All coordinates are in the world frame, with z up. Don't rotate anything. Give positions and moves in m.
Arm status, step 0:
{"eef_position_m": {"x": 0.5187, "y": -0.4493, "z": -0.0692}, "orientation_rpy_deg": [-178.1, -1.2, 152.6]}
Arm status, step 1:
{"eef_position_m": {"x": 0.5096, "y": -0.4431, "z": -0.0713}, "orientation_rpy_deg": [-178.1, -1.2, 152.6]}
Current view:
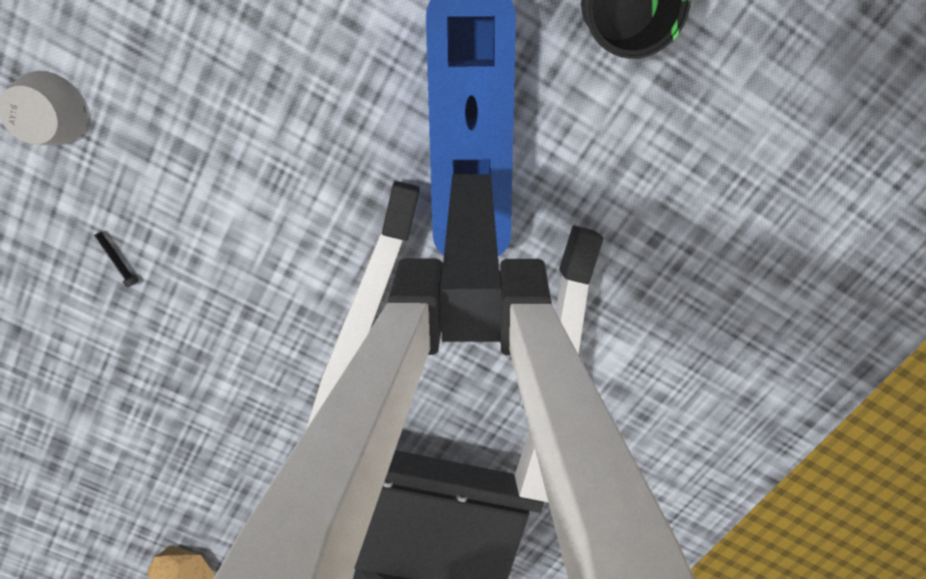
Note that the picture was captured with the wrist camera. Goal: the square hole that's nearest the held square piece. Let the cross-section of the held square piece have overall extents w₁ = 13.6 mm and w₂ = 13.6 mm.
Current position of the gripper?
{"x": 0.5096, "y": -0.4431, "z": -0.0713}
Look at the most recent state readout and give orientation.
[-178.1, -1.2, 152.6]
